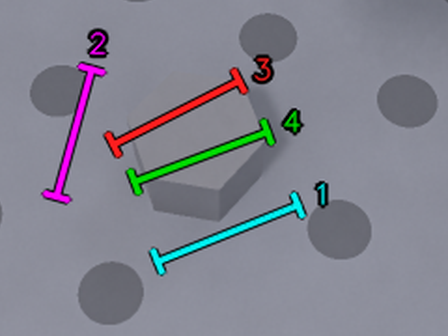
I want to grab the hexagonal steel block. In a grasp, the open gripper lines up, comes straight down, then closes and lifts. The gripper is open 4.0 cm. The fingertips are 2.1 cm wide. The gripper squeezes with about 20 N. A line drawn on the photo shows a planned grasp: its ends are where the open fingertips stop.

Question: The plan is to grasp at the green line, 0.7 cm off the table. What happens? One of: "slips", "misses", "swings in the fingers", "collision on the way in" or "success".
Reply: success
